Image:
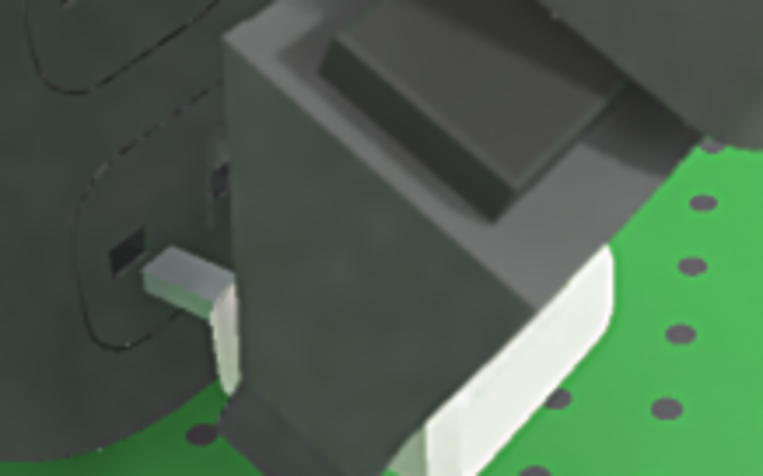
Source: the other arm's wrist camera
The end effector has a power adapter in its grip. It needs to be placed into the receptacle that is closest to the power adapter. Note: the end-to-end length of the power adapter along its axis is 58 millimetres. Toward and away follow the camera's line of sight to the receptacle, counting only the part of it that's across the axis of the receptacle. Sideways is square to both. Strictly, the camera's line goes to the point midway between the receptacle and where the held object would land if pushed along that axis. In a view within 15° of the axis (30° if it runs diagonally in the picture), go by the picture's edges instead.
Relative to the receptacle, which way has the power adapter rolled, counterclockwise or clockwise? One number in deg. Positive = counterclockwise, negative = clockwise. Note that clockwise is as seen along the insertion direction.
0.0
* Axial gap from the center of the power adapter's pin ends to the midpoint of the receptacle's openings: 4.6 mm
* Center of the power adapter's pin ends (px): (205, 227)

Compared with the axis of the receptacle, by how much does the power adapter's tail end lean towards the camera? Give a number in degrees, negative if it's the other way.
-0.7
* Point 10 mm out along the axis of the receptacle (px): (230, 236)
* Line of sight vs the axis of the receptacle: 53.8°
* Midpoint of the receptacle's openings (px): (179, 213)
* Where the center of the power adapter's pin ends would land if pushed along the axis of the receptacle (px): (182, 216)
